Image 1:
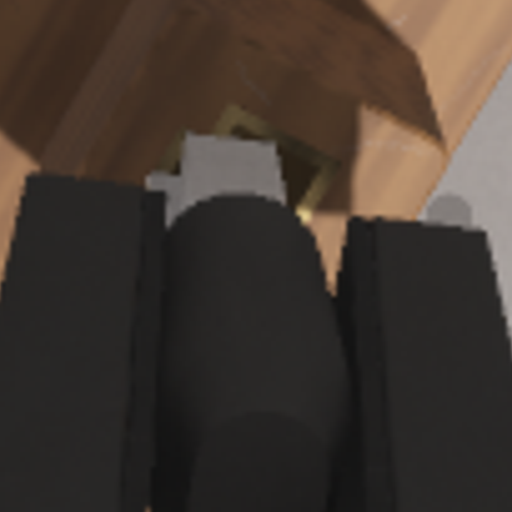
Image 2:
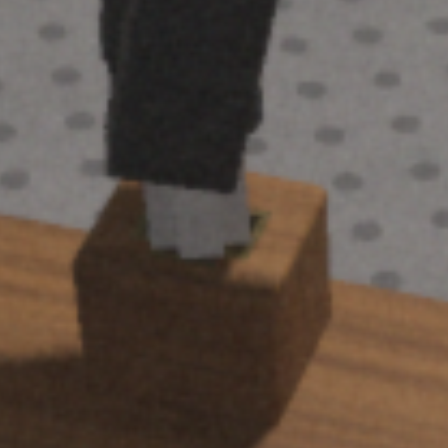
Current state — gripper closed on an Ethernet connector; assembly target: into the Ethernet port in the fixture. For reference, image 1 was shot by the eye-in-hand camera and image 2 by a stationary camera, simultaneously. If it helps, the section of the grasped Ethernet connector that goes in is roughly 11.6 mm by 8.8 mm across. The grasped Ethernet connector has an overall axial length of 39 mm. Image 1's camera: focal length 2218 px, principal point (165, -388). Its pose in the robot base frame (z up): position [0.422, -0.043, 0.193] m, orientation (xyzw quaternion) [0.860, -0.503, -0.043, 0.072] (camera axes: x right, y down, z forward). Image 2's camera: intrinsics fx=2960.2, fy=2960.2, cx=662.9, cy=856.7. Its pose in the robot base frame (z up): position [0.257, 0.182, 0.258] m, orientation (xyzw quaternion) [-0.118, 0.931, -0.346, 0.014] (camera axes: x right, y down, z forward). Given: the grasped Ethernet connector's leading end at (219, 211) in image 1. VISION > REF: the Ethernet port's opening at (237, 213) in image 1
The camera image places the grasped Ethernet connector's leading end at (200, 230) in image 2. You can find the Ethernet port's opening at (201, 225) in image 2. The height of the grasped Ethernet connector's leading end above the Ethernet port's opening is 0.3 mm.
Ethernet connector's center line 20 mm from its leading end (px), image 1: (236, 341)
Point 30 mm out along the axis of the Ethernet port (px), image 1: (252, 428)
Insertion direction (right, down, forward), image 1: [0.00, -0.17, 0.99]
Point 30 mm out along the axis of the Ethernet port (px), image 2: (183, 4)
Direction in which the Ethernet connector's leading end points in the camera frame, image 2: [-0.04, 0.67, 0.74]
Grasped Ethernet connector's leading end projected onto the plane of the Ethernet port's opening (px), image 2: (200, 232)
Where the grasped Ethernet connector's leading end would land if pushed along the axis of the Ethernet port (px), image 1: (219, 209)
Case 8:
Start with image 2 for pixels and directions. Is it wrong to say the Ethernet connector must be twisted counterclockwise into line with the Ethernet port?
Yes
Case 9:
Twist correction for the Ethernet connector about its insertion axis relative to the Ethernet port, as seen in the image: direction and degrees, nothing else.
clockwise 22°
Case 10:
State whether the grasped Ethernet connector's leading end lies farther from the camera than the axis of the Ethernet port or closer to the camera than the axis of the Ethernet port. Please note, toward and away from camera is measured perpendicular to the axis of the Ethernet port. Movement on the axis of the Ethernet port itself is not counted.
Closer
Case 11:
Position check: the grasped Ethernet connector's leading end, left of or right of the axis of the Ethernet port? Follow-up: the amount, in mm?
0 mm
